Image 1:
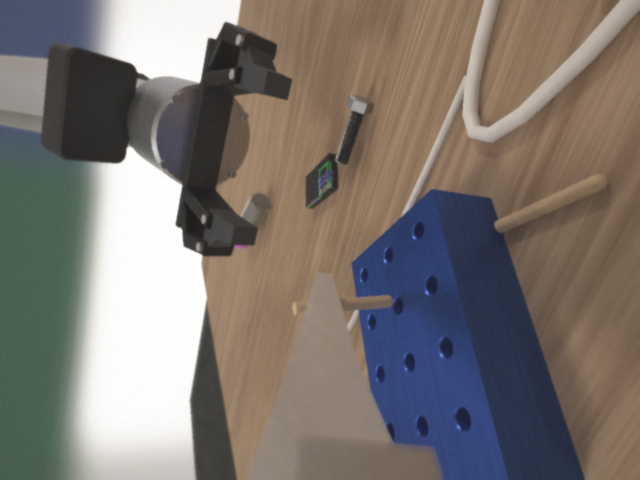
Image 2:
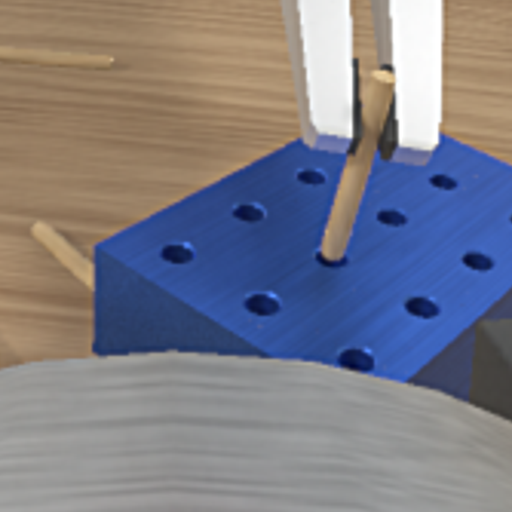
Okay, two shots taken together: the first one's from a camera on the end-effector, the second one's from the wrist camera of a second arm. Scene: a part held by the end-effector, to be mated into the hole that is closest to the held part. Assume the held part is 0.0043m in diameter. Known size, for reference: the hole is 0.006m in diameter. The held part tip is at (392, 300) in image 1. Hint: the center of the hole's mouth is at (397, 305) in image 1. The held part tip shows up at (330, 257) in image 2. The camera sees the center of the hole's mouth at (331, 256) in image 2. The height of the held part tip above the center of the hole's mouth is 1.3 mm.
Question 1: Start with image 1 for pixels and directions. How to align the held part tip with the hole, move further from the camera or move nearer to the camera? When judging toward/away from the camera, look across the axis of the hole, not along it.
Nearer
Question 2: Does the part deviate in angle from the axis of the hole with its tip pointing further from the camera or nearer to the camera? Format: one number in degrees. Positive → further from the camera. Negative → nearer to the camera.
-3
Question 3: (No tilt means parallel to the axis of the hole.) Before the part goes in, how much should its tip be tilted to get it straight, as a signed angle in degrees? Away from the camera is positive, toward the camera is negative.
+3°
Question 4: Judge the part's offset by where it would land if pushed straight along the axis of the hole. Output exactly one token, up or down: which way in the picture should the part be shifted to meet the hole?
down
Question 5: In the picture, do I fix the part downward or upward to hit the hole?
Fix it downward in the picture.
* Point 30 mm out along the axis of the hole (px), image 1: (319, 303)
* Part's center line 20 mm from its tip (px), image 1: (340, 305)
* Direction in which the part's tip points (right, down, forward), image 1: [0.94, -0.02, 0.35]
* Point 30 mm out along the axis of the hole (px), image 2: (355, 108)
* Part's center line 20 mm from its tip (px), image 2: (359, 162)
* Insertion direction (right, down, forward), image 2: [-0.06, 0.85, 0.52]
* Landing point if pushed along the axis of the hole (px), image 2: (329, 263)
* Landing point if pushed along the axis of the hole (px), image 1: (395, 301)
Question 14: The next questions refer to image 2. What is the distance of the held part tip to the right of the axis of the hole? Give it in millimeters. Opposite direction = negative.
-0.3
